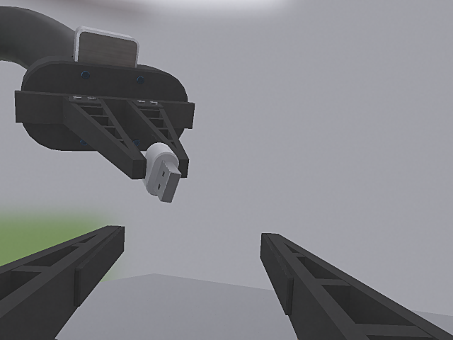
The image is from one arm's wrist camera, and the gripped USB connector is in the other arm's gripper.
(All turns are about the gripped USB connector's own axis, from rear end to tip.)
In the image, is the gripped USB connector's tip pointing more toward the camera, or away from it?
toward
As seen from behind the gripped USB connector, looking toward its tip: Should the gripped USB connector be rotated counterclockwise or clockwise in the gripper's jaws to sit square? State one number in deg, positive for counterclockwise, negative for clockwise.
-12.5
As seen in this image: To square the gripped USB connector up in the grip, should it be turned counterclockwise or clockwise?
counterclockwise
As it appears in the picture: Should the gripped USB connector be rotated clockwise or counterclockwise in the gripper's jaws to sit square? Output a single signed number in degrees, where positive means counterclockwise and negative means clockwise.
12.5
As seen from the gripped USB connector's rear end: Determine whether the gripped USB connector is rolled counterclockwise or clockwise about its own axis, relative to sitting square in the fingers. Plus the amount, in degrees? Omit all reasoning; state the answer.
counterclockwise, 12.5°
